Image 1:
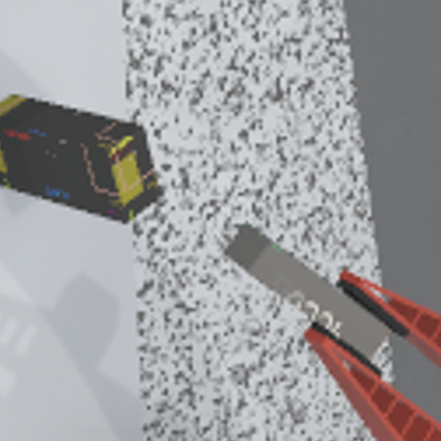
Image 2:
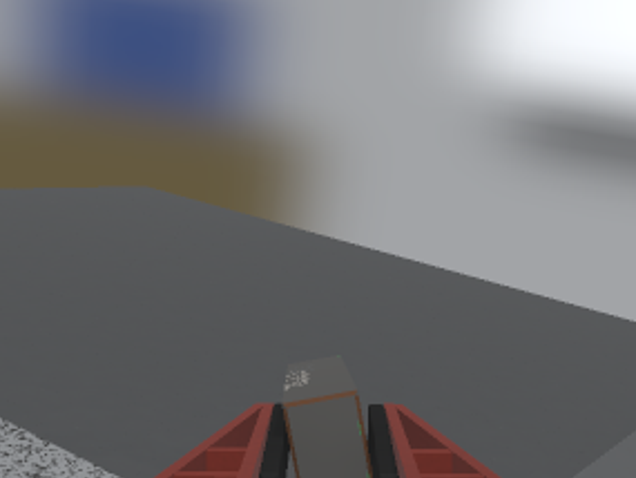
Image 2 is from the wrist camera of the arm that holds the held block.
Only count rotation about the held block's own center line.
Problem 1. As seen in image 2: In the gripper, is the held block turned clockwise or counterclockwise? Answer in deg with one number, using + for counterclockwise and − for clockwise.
11
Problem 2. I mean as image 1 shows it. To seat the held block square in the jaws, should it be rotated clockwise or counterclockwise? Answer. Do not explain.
counterclockwise
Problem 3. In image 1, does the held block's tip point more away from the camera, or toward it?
toward
